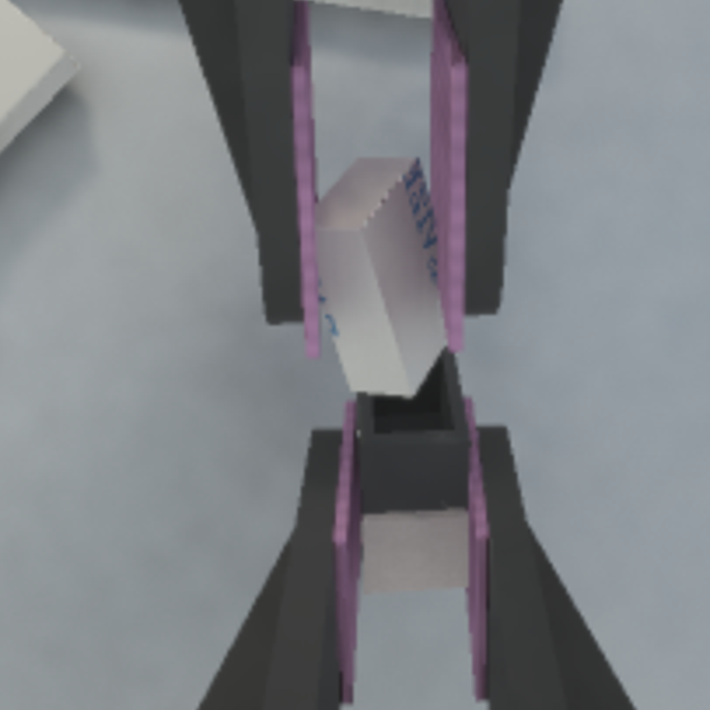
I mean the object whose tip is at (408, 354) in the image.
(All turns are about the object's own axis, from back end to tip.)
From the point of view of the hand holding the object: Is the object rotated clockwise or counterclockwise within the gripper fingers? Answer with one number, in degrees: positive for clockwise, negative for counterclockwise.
29
